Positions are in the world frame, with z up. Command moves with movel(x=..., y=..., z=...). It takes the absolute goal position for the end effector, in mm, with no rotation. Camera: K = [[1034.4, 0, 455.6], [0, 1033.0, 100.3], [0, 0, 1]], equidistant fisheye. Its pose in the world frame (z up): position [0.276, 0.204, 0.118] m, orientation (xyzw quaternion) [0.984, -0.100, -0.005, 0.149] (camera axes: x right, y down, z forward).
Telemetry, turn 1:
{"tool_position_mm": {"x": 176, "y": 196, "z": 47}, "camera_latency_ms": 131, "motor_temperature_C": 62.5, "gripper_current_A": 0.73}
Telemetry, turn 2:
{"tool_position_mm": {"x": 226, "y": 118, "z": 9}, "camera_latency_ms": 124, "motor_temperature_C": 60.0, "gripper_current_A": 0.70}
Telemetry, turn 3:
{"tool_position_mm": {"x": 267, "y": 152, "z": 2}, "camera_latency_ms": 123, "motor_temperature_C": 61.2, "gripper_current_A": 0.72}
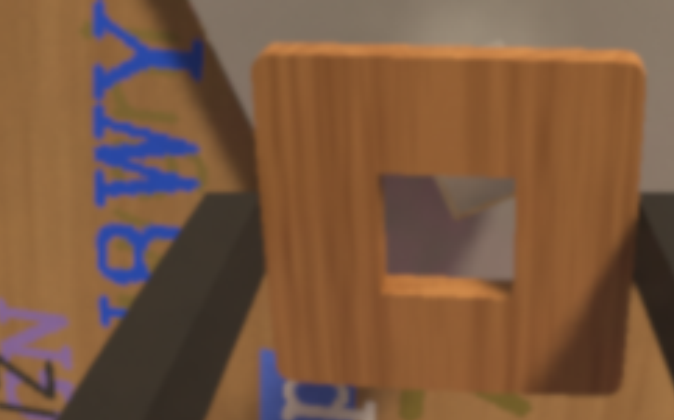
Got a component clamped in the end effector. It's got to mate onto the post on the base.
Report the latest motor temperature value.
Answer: 61.2 C
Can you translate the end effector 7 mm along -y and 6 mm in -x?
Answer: movel(x=261, y=145, z=2)
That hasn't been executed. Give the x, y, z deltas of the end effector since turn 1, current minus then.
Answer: {"x": 91, "y": -44, "z": -45}
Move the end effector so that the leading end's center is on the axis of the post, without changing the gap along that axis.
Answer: movel(x=272, y=155, z=2)
